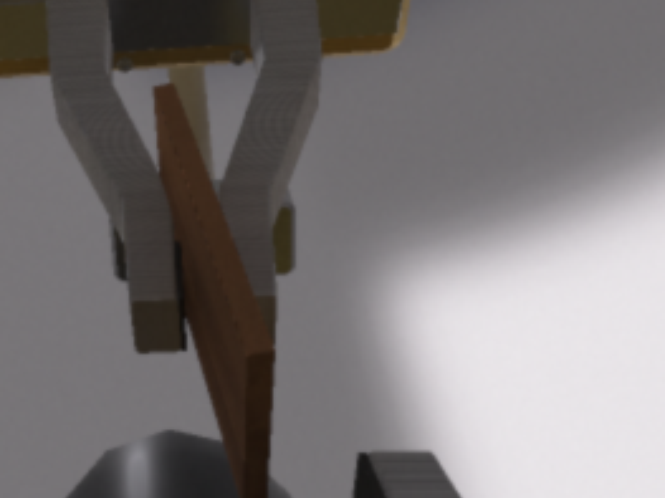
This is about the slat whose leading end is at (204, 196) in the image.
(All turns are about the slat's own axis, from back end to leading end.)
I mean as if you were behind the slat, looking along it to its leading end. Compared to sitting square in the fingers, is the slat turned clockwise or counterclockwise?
Clockwise
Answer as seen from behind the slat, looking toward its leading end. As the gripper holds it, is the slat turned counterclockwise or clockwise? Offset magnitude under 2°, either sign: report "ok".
Clockwise
